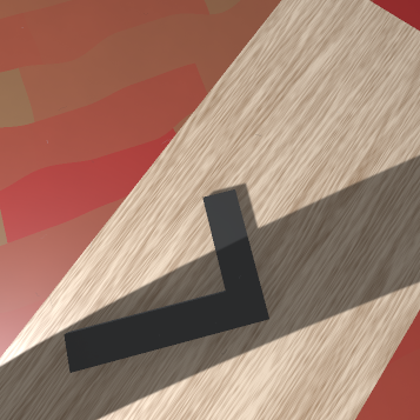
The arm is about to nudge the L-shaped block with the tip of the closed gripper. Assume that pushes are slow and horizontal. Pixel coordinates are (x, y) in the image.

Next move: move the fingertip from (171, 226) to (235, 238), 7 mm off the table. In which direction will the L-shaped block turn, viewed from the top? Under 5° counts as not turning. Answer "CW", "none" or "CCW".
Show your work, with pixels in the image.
In the image, it goes mostly right.
The center of mass is at (189, 296).
The push's line passes above the center of mass.
Pushing right, above the center of mass, turns it clockwise.
Answer: CW
